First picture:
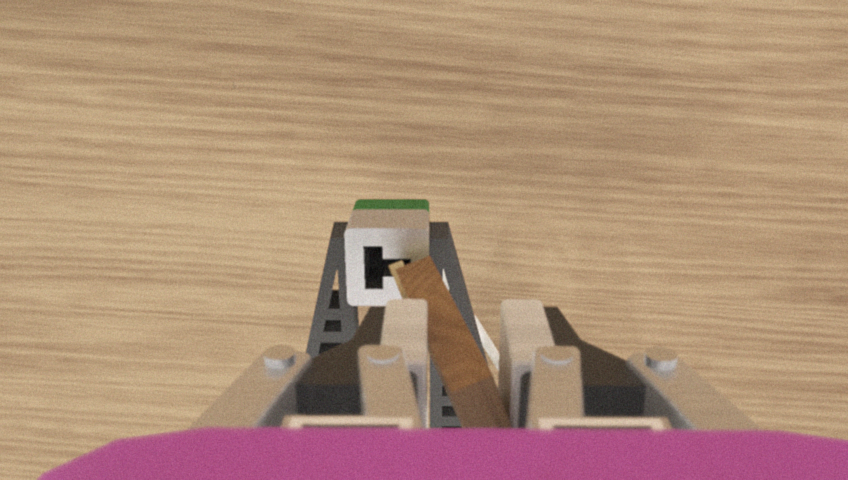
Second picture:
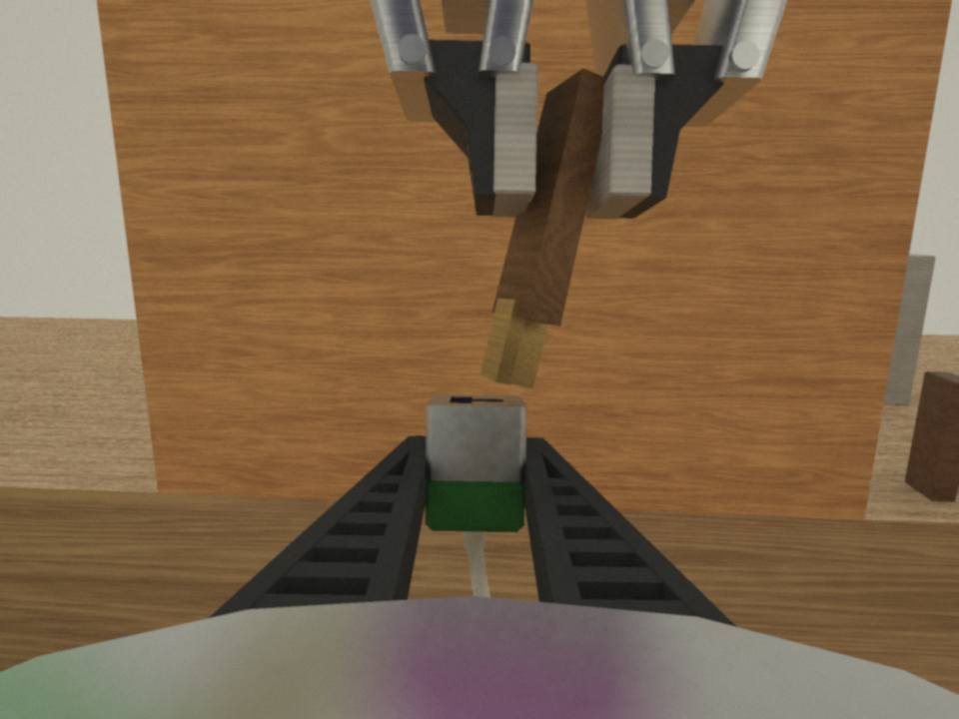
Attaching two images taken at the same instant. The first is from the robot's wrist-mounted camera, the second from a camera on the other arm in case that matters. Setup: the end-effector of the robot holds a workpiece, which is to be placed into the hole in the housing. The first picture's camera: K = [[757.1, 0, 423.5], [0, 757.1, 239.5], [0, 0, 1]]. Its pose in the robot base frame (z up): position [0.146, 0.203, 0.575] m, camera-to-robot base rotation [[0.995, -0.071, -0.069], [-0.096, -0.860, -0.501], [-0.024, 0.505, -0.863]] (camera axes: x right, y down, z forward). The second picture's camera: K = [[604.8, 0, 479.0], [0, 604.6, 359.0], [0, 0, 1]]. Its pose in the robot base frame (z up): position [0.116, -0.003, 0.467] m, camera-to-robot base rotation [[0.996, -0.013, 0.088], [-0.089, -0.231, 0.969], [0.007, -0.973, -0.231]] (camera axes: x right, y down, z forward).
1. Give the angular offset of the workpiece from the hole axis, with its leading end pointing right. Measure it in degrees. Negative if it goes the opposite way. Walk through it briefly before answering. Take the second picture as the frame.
Leading end at [509, 382]
50 mm back along its center line: [567, 133]
If it were straight, that would be at [514, 126]
The difference has a component of 53.6 px right
At about 5.15 px/mm, that's 53.6 / 5.15 = 10.4 mm
Its tail end leans asin(10.4 / 50) = 12° that way, so its leading end points left
=> -12
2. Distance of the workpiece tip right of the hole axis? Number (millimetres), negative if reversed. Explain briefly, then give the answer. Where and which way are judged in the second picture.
Leading end at [509, 382], hole at [476, 400]
Gap along the axis ≈ 3.6 mm
Pushed straight in, it lands at [508, 400]
Its miss has a component of 31.9 px right
Scale that way ≈ 5.02 px/mm
Offset = 31.9 / 5.02 = 6.4 mm
=> 6.4
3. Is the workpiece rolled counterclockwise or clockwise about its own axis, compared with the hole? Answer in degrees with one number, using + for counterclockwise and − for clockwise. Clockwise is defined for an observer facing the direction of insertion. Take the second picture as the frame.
19
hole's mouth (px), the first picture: [387, 267]
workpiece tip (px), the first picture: [415, 275]
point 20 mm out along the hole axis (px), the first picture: [381, 305]
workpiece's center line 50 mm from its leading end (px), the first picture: [472, 393]
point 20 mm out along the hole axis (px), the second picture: [478, 299]
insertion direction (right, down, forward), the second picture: [-0.02, 1.00, 0.05]
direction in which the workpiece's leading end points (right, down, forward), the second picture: [-0.23, 0.97, 0.05]
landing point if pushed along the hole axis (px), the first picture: [415, 268]
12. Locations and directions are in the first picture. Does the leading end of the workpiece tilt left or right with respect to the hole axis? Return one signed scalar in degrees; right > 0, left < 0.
-12
